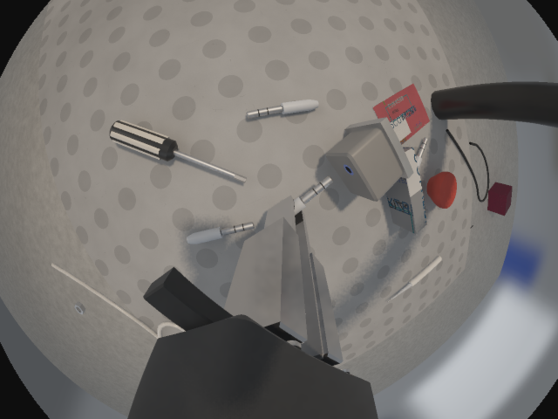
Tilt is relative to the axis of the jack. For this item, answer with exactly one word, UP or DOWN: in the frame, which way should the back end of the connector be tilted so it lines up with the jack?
DOWN
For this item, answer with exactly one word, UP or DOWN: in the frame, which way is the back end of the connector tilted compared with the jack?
UP
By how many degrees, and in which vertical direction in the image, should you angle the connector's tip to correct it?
3° up
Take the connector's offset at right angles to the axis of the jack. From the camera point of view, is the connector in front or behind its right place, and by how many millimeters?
Behind, 9.5 mm
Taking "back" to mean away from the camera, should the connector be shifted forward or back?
forward
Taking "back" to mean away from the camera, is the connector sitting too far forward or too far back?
too far back
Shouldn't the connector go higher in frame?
No
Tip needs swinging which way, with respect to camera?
Away from the camera.
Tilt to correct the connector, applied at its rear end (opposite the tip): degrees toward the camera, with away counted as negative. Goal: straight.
8°
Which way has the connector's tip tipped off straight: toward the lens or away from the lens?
Toward the lens, by 8°.
